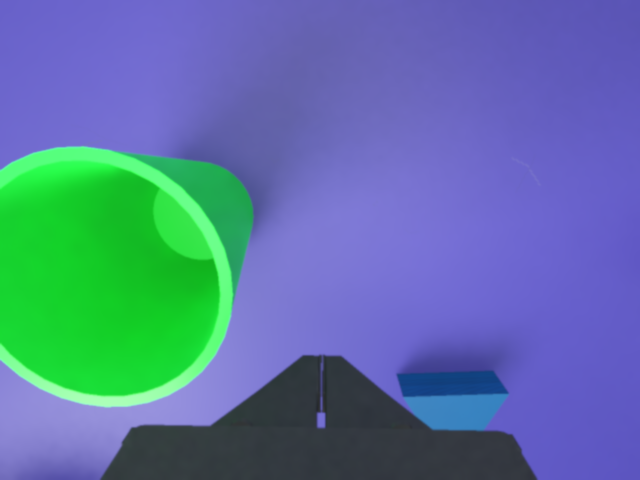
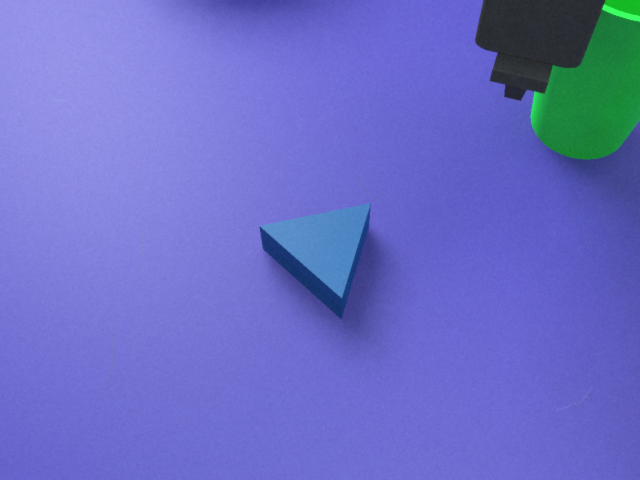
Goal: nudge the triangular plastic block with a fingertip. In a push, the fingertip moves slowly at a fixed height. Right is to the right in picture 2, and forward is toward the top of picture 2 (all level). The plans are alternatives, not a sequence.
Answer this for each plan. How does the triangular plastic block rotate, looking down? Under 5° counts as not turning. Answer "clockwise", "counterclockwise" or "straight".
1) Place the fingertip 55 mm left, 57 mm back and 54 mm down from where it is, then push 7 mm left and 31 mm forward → counterclockwise
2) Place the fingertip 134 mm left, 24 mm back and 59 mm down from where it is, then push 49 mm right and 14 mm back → straight
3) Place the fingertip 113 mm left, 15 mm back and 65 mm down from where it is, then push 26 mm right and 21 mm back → counterclockwise
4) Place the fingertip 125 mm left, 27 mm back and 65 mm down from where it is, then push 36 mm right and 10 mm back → straight
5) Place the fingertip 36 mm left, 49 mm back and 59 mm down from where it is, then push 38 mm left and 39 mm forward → counterclockwise
